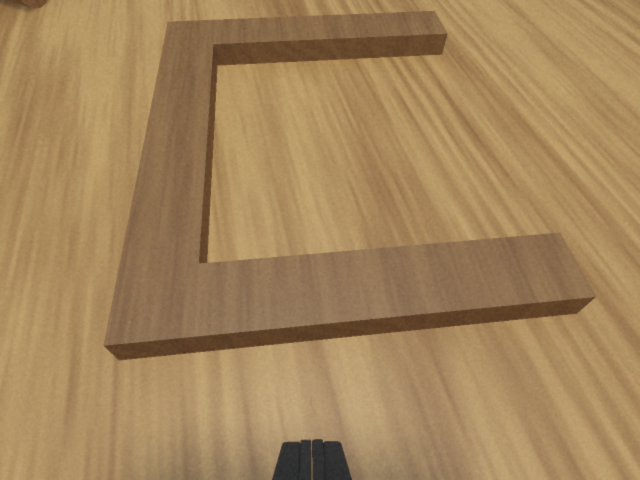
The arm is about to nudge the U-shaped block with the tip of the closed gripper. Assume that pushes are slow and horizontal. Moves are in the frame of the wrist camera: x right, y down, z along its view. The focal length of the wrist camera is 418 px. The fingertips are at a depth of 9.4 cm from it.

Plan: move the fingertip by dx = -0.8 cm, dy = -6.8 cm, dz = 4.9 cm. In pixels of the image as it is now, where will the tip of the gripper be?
(290, 182)

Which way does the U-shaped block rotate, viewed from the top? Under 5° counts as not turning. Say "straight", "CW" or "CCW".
straight
